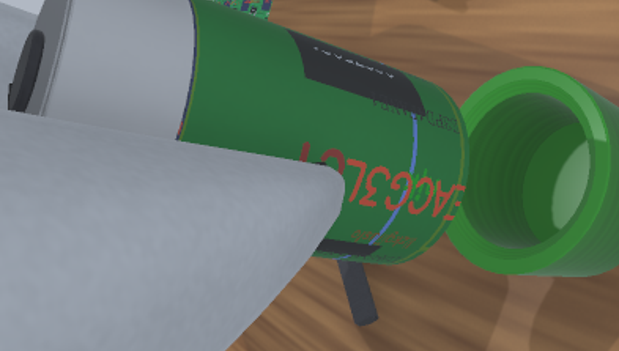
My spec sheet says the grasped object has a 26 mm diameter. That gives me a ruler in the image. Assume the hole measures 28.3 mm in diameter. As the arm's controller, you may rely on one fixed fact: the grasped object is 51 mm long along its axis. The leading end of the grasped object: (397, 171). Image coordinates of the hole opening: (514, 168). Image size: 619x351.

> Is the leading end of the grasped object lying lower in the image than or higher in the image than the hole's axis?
lower
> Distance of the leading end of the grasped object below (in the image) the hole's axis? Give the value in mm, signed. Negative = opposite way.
5.3
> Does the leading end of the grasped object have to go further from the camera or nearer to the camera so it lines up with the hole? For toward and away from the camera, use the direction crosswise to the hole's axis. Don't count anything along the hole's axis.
further
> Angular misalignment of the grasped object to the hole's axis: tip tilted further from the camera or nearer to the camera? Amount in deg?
3 deg nearer
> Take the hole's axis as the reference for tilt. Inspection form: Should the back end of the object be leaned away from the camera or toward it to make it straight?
The back end should be leaned 3° toward the camera.
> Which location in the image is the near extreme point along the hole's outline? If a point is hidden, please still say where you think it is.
(581, 184)
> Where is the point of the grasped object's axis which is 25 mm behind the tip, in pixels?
(244, 132)
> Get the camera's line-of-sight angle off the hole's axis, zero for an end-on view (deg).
32
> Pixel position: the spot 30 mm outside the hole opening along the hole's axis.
(408, 134)
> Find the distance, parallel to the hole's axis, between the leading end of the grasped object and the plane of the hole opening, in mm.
31.7 mm
